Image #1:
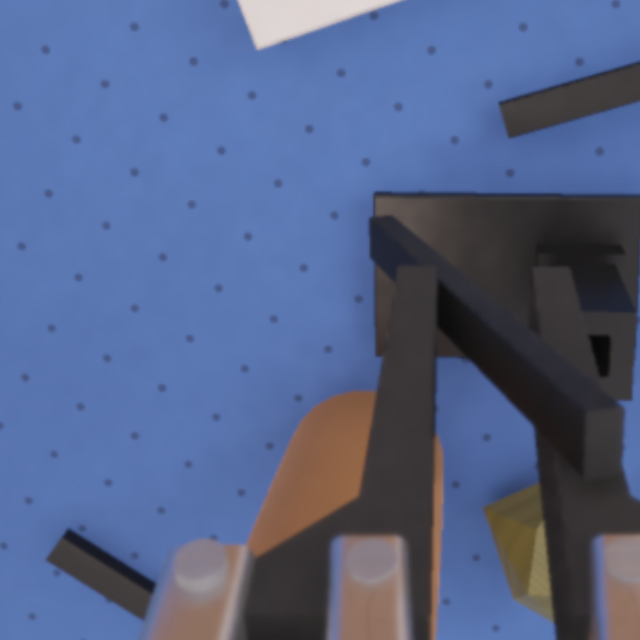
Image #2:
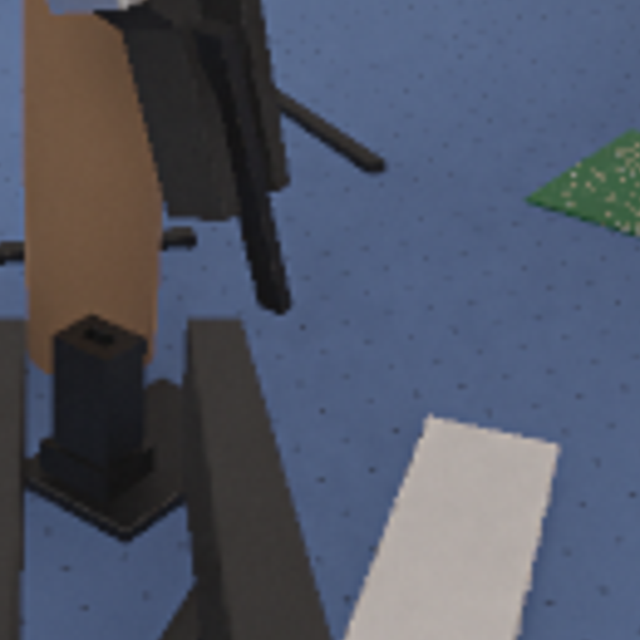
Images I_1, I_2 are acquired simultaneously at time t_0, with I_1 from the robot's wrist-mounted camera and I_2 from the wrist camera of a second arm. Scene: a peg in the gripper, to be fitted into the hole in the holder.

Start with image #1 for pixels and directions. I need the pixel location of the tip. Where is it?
x=381, y=236
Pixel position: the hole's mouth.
x=595, y=356
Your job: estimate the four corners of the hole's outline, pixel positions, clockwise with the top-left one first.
x=582, y=335, x=610, y=335, x=608, y=378, x=581, y=377
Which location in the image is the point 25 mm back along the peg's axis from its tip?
x=428, y=280
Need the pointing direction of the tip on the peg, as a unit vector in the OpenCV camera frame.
[-0.35, -0.23, 0.91]
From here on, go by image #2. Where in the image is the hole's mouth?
x=99, y=336
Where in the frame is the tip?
x=275, y=305
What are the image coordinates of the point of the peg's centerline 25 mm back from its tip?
x=257, y=226
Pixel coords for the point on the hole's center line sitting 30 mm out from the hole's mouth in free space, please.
x=100, y=214
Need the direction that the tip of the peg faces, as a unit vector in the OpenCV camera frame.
[0.24, 0.72, 0.65]
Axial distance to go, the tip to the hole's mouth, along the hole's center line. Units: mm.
1 mm
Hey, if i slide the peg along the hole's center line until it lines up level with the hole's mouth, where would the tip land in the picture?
x=275, y=308
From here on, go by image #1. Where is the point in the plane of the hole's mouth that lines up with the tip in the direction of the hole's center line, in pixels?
x=382, y=235
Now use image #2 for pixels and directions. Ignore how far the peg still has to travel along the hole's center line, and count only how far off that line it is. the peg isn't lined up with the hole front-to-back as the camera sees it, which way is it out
back, away from the camera
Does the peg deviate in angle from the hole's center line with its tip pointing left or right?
Right
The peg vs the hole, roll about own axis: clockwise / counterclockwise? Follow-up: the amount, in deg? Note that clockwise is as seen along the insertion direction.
0 degrees
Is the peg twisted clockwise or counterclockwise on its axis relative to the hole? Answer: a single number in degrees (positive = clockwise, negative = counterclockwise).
0
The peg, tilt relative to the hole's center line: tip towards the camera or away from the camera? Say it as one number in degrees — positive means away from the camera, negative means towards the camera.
17
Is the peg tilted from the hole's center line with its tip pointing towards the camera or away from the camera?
Away
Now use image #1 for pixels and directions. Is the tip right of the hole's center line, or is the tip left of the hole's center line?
Left
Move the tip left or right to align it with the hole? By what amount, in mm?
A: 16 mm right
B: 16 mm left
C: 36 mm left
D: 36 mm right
D
